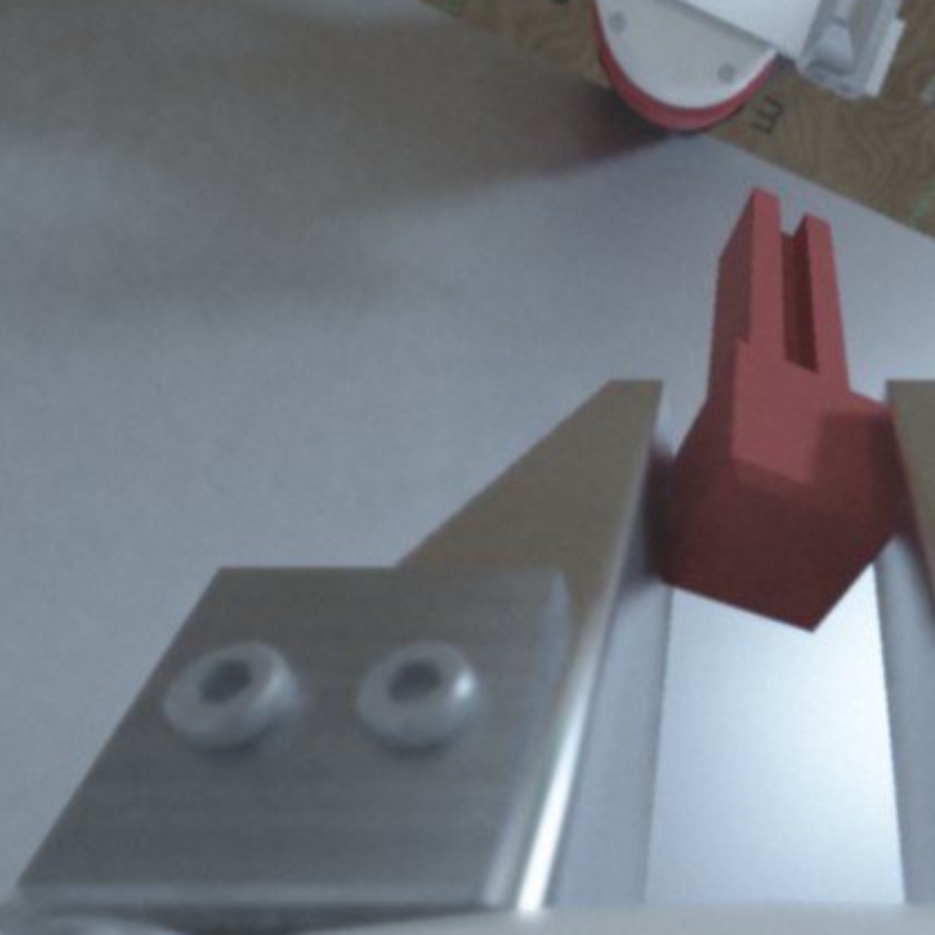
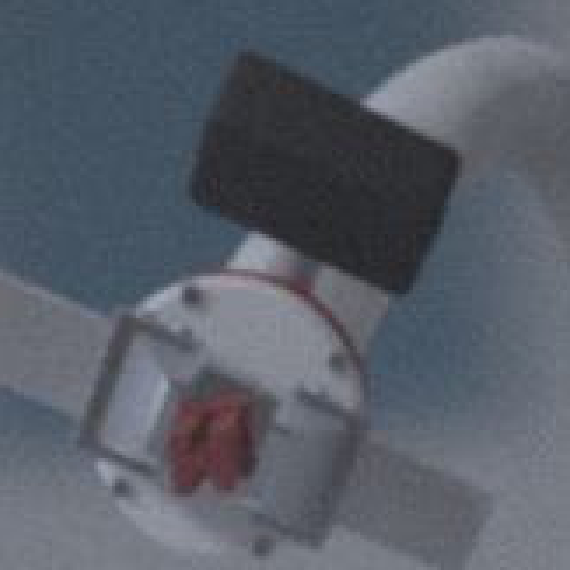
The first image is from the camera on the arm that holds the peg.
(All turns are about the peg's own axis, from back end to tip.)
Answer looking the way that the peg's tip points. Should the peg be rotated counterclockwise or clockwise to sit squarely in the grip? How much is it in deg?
27 degrees counterclockwise
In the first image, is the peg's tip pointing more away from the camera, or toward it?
Away
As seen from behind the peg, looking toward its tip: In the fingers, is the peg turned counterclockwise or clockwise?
Clockwise
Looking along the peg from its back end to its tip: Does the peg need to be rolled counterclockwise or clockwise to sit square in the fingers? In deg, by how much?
27 degrees counterclockwise
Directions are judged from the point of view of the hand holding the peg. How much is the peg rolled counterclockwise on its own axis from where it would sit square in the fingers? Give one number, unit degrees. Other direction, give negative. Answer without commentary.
-27
